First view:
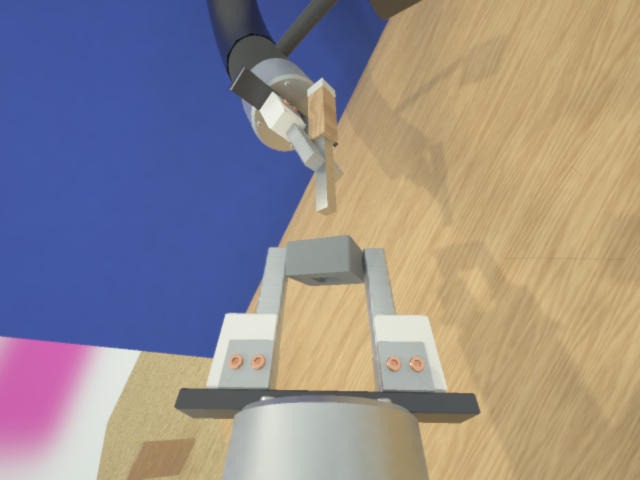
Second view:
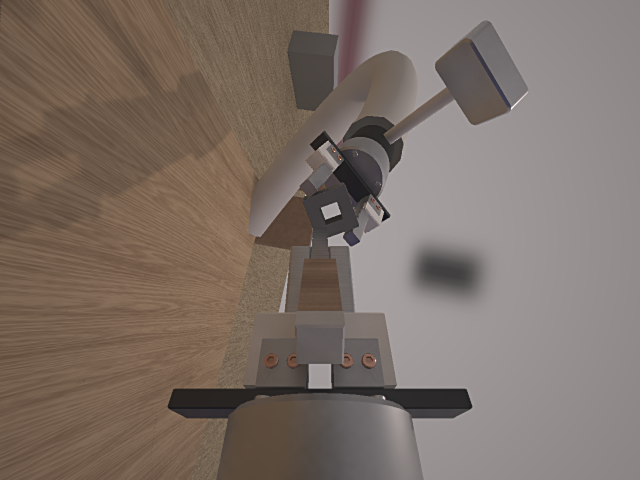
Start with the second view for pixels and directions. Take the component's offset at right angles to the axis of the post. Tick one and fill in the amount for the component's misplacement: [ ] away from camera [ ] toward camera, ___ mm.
Toward camera, 5 mm

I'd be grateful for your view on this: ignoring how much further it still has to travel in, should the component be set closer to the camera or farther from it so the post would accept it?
farther

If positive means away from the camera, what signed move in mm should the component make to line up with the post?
+5 mm

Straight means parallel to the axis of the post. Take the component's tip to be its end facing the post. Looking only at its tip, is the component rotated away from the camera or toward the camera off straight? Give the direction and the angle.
Toward the camera, 3°

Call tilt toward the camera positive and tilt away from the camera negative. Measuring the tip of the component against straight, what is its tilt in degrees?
+3°

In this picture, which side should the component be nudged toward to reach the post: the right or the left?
It should be nudged toward the left.

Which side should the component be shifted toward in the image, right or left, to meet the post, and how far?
Left, 8 mm

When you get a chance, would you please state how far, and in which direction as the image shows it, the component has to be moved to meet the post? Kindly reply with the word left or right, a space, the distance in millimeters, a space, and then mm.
left 8 mm
